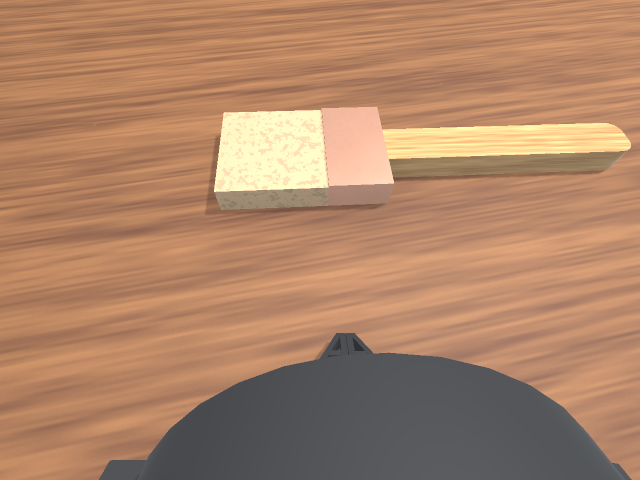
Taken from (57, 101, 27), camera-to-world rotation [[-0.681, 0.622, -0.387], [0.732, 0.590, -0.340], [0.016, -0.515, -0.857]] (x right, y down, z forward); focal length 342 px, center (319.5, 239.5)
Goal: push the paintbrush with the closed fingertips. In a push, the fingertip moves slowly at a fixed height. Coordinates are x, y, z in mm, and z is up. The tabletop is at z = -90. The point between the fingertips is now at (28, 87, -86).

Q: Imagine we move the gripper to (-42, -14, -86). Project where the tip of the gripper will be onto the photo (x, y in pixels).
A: (285, 100)

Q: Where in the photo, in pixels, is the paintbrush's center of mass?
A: (383, 153)

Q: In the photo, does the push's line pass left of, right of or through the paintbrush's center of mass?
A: Left of it

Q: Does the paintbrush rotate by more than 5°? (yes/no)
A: yes

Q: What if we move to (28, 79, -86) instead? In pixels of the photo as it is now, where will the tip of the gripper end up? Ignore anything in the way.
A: (326, 321)

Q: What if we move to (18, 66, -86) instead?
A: (318, 277)

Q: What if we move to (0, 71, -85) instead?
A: (361, 254)

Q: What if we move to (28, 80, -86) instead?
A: (327, 323)
